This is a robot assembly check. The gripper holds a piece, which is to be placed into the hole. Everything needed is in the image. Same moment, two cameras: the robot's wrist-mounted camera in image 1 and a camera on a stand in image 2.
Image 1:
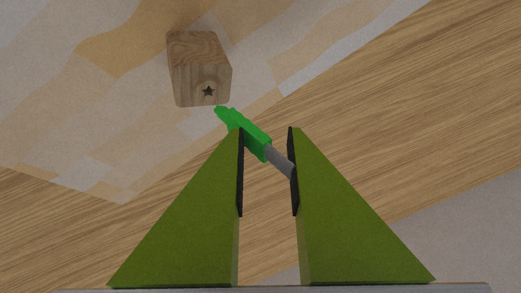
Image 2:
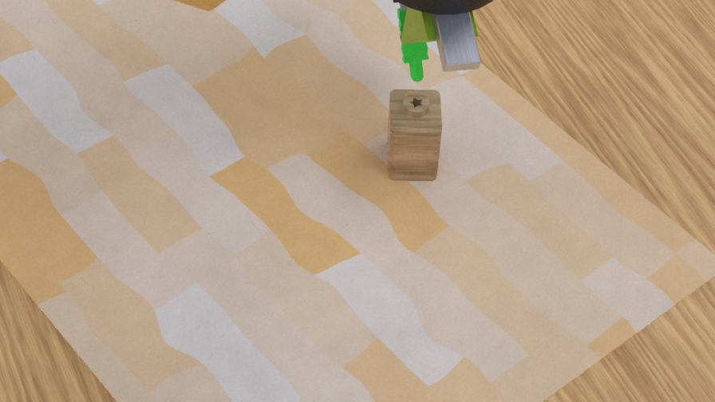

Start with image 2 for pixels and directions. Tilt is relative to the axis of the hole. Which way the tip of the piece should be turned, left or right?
It should be turned to the left.
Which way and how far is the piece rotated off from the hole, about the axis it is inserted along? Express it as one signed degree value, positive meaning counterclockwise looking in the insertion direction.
+11°
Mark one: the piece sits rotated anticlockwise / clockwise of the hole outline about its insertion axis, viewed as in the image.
anticlockwise
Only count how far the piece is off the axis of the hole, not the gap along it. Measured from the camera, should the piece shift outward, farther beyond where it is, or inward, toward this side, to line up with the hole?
Inward
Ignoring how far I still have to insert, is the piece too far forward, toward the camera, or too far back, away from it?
It's too far back.
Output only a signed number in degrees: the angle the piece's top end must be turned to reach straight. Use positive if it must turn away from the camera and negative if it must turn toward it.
-19
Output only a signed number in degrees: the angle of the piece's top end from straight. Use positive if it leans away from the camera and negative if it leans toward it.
19
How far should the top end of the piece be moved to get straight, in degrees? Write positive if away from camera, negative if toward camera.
-19°
